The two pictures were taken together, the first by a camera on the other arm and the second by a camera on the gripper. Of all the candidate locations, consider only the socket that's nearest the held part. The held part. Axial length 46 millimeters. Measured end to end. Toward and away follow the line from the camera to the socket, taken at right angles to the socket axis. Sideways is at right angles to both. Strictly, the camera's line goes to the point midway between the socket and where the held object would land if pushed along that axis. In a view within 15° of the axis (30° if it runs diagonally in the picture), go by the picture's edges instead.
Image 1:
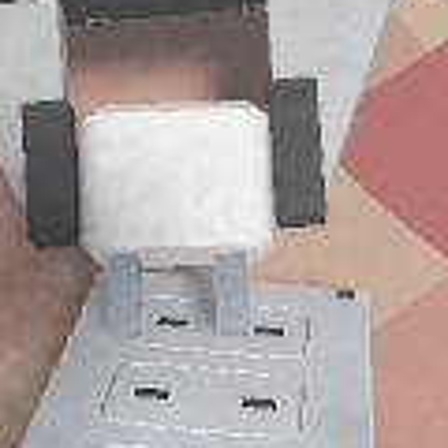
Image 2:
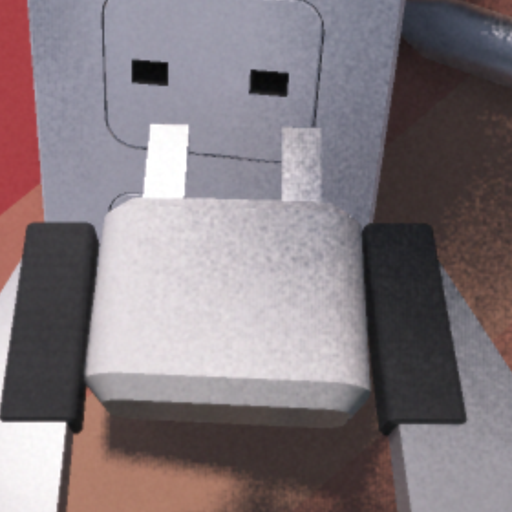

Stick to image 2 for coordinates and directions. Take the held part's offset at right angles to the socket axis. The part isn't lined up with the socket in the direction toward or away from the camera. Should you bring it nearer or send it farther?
Nearer
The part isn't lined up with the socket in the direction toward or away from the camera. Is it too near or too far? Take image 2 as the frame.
Too far
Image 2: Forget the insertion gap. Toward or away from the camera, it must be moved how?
Toward the camera
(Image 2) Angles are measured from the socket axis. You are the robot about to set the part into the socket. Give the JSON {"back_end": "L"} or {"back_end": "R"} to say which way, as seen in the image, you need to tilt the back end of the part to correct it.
{"back_end": "L"}
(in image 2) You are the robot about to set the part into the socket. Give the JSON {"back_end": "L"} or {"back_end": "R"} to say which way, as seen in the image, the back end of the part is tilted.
{"back_end": "R"}
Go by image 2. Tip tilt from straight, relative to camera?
31° toward the camera.
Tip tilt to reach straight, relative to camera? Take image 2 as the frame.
31° away from the camera.
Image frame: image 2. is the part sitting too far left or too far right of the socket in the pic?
too far right
